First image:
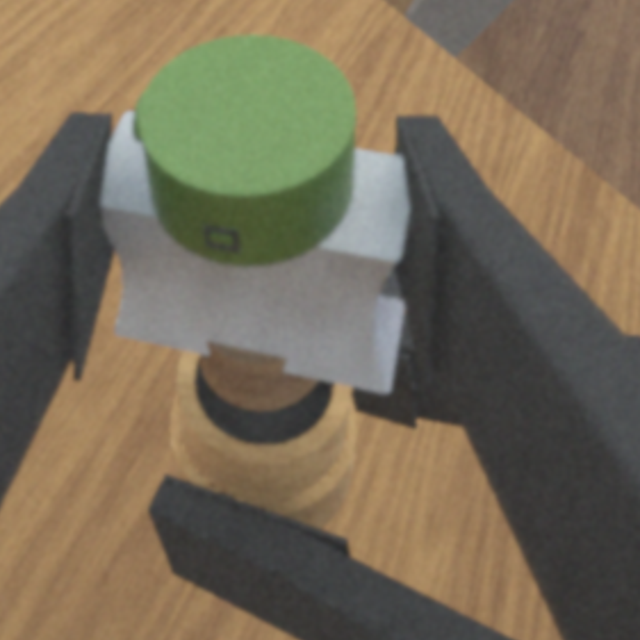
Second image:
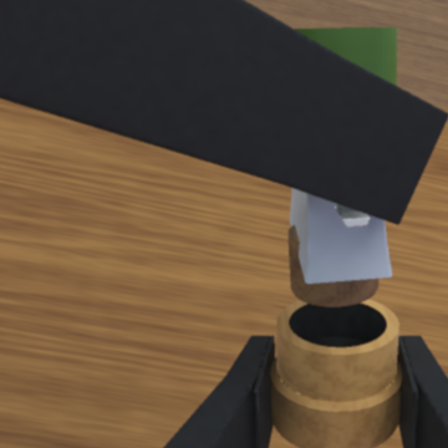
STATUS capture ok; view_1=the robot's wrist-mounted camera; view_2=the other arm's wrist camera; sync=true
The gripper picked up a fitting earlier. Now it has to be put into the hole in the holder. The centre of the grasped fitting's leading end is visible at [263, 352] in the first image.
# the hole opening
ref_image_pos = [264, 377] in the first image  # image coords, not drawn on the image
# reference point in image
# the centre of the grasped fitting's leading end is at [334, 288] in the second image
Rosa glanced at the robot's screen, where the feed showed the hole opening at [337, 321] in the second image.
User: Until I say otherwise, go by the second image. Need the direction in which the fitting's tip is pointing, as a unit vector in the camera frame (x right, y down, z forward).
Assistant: [0.02, 0.95, 0.32]

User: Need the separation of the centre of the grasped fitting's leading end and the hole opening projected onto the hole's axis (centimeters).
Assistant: 0.78

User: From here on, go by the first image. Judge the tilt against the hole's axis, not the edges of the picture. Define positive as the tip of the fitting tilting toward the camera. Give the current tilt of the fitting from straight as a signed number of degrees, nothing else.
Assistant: -2

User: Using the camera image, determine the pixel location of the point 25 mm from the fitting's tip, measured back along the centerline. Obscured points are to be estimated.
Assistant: [256, 246]

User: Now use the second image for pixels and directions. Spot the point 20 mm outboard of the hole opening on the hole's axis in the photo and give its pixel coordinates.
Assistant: [340, 233]

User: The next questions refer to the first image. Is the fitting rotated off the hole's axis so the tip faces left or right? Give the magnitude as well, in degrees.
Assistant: 3° right

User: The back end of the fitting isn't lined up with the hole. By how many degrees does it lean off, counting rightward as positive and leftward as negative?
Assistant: -3°

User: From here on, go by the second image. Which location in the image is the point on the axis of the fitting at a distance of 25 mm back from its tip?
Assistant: [331, 170]

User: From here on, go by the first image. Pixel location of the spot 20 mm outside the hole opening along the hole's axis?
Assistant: [265, 296]

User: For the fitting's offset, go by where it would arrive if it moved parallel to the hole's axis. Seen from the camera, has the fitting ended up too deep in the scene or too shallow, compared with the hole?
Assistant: Too shallow

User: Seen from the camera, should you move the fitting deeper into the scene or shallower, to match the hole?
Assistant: Deeper

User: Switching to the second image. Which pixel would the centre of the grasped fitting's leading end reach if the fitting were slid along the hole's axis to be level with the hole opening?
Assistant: [334, 321]

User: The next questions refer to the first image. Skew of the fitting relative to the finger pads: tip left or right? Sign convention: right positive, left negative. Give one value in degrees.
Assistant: 3

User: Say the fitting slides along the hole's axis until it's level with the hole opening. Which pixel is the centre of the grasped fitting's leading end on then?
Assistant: [262, 382]

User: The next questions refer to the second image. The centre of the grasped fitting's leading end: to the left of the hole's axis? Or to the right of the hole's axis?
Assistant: left

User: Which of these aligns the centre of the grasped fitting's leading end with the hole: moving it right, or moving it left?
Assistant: right
